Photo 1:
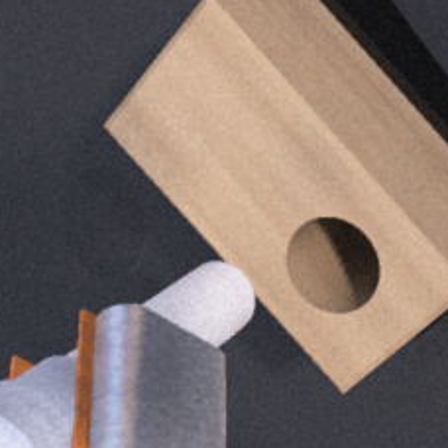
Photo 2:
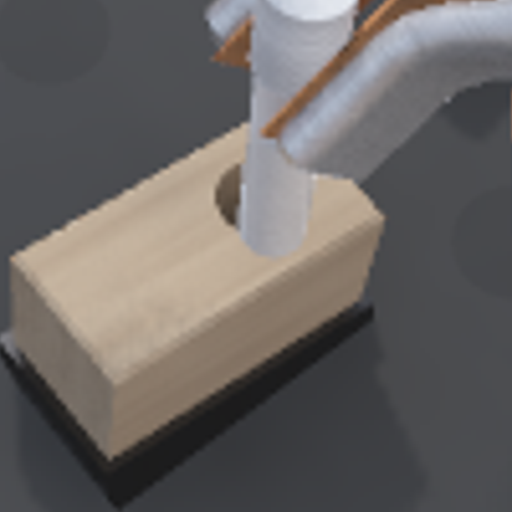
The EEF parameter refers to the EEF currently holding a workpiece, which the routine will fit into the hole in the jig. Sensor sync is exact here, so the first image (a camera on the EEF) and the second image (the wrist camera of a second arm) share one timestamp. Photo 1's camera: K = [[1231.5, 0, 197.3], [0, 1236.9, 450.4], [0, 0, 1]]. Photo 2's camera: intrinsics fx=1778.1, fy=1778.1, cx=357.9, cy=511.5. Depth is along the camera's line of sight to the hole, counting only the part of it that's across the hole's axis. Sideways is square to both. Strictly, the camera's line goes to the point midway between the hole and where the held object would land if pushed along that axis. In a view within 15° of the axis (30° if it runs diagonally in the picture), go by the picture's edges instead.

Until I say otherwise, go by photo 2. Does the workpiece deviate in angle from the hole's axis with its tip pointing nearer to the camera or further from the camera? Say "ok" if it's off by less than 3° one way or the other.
ok
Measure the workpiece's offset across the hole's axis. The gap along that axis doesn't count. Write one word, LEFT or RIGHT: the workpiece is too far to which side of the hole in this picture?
RIGHT
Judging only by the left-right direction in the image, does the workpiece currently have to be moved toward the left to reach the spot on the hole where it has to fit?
Yes
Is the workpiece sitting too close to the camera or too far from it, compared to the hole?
Too close
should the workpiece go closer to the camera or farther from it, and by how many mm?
farther from the camera, 10.8 mm
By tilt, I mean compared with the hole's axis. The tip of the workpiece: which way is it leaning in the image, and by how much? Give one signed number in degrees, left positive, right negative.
-2°
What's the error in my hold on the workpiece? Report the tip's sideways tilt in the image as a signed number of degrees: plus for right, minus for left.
2°
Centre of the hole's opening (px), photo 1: (332, 266)
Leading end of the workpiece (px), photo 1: (224, 294)
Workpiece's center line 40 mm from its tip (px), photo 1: (47, 425)
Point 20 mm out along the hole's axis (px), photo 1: (265, 325)
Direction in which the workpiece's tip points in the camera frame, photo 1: [0.45, -0.42, 0.78]
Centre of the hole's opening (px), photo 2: (260, 198)
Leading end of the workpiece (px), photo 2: (271, 231)
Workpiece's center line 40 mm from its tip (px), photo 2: (301, 35)
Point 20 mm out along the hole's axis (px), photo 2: (277, 113)
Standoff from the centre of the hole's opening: 8.9 mm
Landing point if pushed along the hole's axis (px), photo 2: (263, 266)
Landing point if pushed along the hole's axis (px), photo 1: (254, 270)
